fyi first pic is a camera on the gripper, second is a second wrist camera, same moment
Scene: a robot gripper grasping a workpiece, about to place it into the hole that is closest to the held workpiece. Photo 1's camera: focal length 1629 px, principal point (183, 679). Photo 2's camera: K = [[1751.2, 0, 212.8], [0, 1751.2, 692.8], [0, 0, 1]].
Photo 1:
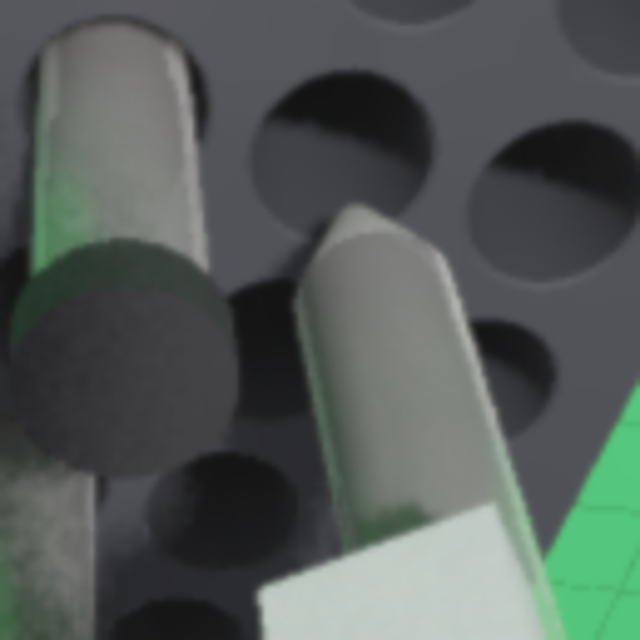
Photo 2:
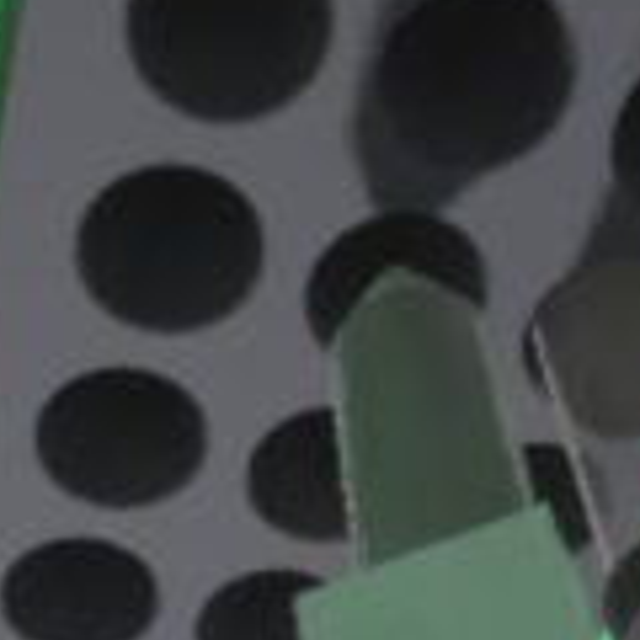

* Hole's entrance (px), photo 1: (342, 161)
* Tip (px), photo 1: (353, 221)
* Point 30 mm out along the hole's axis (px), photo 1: (383, 337)
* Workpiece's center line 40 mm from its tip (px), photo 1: (425, 499)
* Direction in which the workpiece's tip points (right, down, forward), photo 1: [-0.07, -0.74, 0.67]
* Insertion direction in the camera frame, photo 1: [-0.05, -0.71, 0.70]
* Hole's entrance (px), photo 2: (397, 295)
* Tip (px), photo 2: (396, 284)
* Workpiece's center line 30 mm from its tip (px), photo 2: (433, 474)
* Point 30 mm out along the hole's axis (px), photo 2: (440, 492)
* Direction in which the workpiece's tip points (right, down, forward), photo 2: [-0.02, -0.68, 0.74]
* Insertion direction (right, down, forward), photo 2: [-0.05, -0.71, 0.70]
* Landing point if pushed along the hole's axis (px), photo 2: (391, 260)
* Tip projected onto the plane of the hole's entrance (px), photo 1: (348, 198)

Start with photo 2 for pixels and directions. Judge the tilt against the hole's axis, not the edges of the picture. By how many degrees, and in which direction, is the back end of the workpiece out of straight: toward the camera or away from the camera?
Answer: 3°, toward the camera

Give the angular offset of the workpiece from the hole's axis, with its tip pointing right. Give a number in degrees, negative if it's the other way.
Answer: +1

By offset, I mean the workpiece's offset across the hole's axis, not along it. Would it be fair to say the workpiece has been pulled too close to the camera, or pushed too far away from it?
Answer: pulled

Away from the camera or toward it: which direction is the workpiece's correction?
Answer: Away from the camera.

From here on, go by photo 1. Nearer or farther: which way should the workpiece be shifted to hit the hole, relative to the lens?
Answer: Nearer

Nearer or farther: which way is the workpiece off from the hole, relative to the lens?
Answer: Farther
